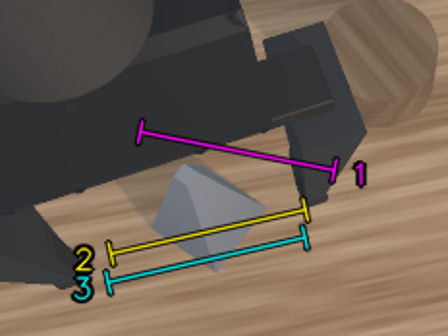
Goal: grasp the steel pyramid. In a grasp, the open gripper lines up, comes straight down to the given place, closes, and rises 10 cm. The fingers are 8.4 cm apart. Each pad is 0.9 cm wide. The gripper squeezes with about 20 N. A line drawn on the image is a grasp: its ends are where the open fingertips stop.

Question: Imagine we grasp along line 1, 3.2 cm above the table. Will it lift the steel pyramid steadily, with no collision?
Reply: No
